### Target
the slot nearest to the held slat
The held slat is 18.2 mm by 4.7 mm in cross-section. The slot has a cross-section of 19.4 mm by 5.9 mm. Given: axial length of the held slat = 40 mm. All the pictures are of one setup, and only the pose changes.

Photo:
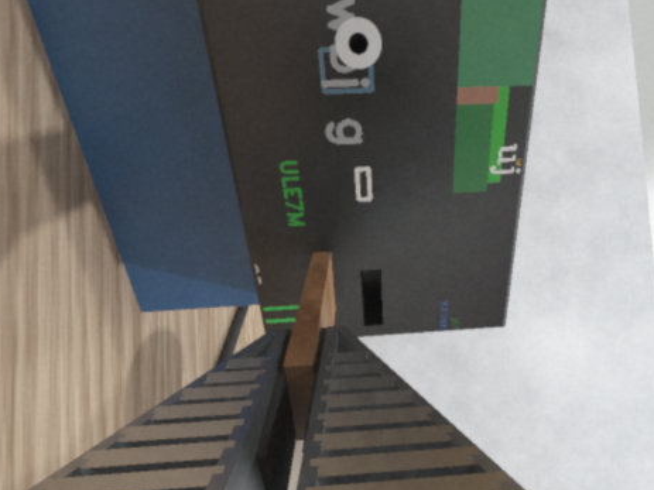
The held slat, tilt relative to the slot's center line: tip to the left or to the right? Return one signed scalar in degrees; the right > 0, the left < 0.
0
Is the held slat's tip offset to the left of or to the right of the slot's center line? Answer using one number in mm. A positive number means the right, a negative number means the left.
-14
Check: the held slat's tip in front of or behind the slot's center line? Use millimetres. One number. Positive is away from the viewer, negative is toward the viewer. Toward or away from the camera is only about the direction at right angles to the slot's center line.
-7
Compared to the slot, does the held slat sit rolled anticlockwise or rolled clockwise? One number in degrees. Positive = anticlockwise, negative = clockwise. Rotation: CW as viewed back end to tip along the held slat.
-1
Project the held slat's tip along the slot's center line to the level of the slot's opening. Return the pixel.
(325, 277)

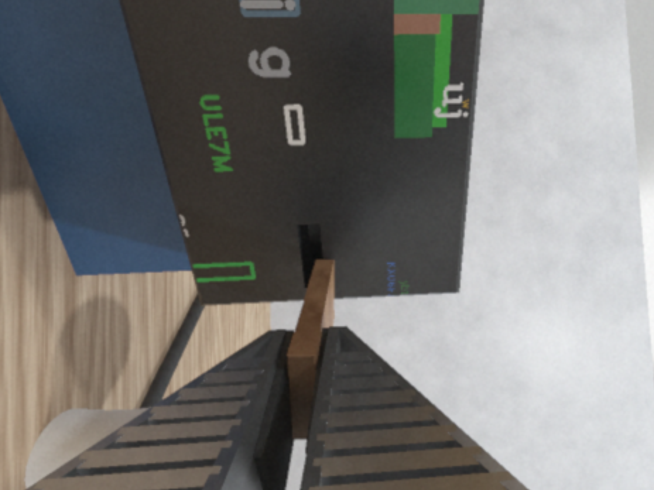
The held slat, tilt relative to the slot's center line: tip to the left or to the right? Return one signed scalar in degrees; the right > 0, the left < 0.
2
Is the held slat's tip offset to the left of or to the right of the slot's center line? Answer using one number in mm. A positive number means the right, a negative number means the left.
5
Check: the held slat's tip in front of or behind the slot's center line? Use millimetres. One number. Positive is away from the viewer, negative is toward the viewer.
9
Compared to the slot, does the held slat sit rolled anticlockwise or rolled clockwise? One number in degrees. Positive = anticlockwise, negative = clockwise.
-3
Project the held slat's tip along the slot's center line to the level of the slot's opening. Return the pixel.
(326, 287)

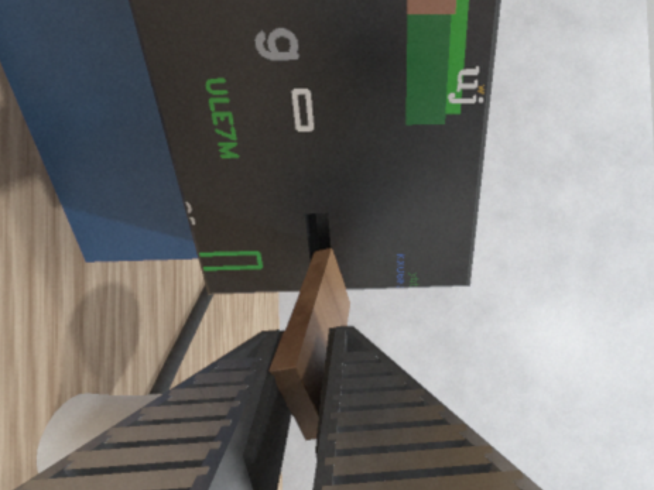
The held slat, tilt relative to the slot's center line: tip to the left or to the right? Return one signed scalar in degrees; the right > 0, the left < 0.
3
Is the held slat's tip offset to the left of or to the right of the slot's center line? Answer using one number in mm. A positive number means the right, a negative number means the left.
5
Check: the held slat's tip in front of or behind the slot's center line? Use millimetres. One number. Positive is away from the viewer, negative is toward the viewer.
8
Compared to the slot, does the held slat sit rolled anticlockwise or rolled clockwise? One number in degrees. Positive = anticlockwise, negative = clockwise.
13
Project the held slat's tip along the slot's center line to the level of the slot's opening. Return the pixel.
(333, 277)

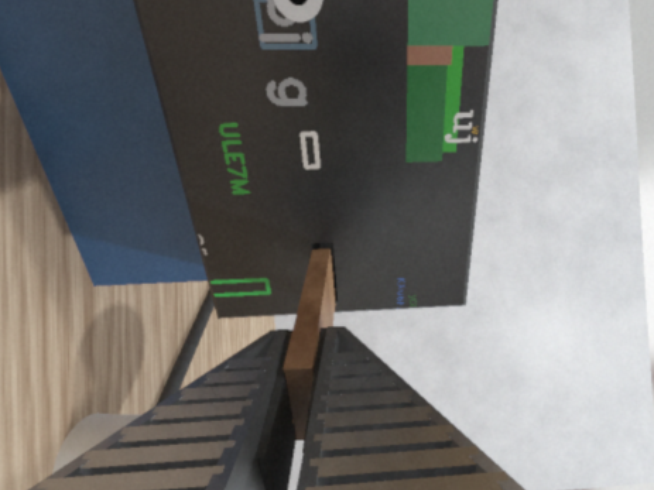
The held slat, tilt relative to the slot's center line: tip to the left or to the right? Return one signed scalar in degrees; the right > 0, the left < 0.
0
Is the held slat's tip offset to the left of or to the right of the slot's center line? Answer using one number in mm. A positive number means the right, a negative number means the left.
0
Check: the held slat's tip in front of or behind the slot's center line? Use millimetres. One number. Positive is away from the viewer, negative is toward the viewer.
0
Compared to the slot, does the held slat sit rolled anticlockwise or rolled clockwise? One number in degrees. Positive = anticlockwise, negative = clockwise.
0
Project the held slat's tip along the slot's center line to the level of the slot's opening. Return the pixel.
(325, 273)

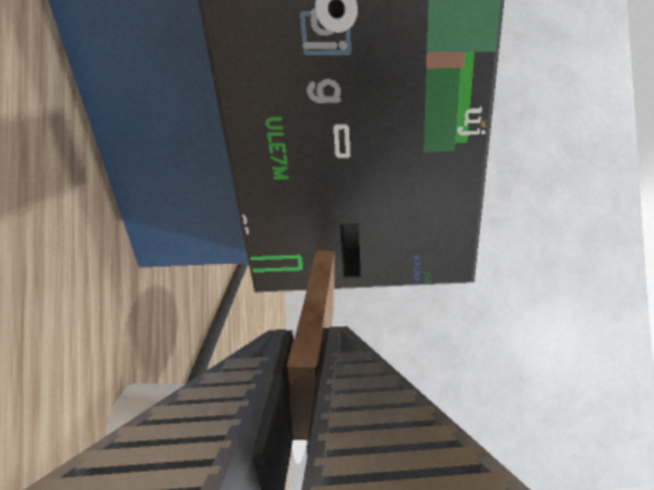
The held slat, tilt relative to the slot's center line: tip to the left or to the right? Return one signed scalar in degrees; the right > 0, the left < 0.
0
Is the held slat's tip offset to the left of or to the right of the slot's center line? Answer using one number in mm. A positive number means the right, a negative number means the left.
-6
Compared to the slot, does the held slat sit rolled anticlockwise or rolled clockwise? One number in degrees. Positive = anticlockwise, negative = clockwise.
-4
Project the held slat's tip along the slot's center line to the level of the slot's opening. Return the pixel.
(330, 251)

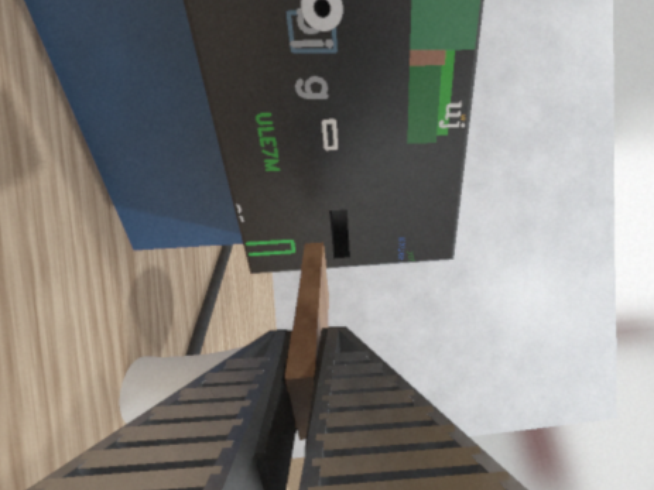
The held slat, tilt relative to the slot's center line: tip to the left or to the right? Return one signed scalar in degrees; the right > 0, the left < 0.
0
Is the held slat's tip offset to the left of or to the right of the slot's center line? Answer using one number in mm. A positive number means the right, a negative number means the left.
-6
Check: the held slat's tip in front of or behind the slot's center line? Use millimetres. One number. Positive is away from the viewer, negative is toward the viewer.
-5
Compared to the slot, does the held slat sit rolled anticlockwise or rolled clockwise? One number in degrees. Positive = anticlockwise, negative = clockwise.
0
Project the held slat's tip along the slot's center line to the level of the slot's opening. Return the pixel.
(321, 222)

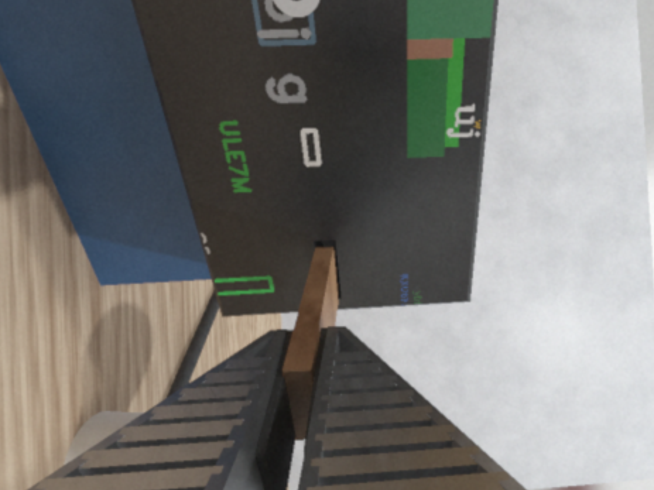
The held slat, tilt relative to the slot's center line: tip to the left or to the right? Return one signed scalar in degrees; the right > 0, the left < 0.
1
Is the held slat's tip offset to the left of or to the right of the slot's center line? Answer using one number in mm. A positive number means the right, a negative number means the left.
0
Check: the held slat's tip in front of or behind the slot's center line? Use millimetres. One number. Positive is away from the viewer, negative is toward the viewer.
0
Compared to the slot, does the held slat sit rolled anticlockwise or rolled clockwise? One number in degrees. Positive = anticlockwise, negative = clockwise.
-1
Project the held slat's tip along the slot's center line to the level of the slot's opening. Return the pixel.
(328, 271)

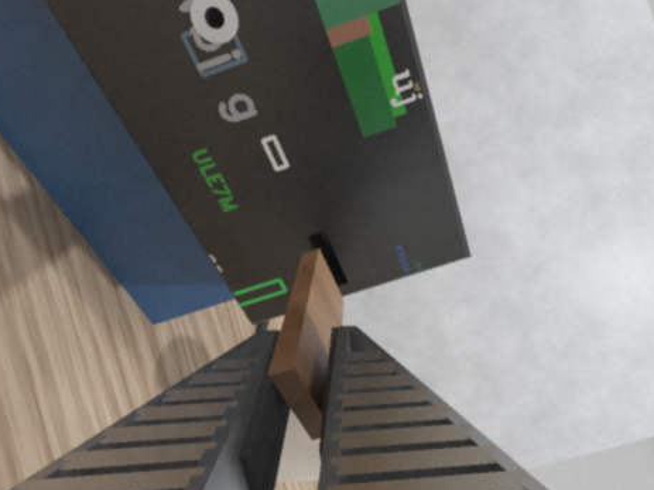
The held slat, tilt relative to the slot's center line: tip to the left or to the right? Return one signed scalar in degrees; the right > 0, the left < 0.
0
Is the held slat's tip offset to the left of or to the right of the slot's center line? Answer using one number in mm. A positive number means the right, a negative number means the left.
0
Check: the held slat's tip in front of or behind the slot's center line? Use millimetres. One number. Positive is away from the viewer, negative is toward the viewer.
-1
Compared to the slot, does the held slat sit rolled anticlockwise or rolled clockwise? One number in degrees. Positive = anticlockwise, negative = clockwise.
0
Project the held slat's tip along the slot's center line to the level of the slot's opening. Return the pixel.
(327, 259)
